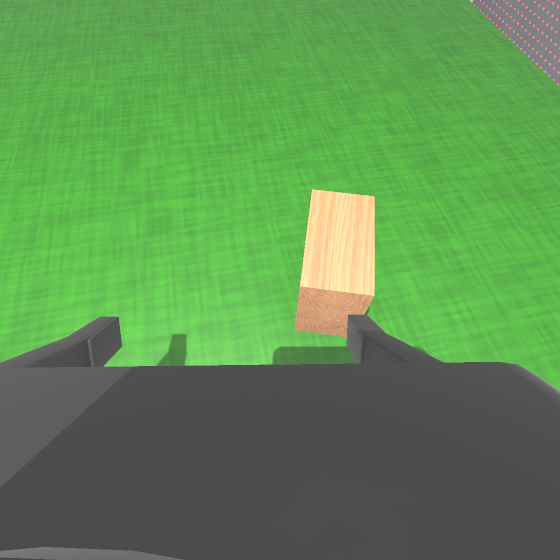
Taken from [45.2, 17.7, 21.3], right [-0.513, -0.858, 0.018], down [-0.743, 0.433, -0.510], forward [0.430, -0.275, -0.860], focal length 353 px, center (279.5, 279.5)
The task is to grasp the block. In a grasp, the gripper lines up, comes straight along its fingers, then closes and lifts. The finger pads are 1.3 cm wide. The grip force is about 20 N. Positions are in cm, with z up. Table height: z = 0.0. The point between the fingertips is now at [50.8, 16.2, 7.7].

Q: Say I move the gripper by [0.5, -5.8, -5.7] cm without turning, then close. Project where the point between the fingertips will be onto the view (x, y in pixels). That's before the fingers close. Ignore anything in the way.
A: [325, 314]

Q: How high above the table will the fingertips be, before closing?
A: 2.0 cm

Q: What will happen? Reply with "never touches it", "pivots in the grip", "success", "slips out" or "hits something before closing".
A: success
